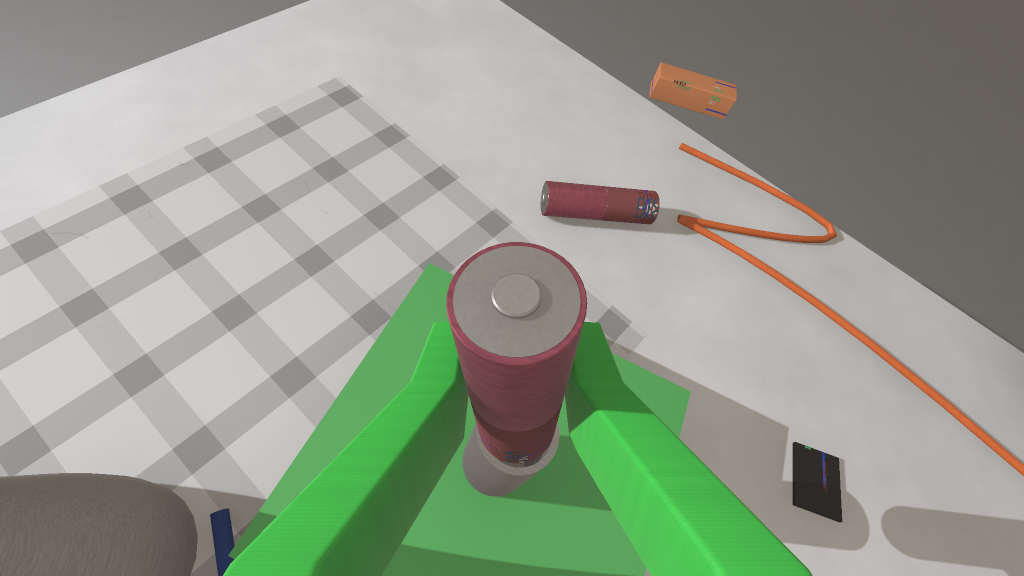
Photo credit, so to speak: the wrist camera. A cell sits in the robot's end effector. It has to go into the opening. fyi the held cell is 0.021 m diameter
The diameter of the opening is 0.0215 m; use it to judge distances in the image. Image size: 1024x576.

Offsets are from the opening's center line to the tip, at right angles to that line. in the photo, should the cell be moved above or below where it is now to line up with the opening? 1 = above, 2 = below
1
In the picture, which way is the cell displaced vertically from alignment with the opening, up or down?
Down
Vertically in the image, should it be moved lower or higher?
Higher
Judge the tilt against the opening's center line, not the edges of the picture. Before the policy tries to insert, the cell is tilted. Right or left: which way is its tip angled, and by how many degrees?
Right, 11 degrees
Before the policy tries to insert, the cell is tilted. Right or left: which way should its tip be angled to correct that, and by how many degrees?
Left, 11 degrees
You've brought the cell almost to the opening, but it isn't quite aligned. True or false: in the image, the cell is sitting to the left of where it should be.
True
